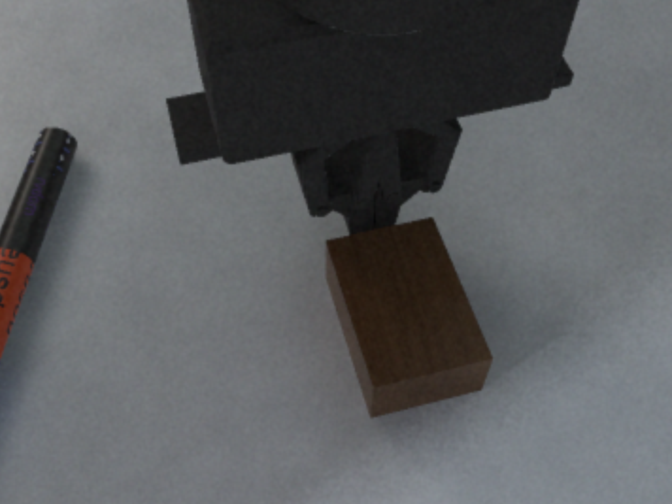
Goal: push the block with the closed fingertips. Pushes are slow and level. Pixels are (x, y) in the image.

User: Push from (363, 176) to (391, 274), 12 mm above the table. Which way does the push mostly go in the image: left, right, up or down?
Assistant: down

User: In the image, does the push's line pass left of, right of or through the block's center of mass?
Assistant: Through it

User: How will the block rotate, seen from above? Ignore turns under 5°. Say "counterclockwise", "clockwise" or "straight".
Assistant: straight
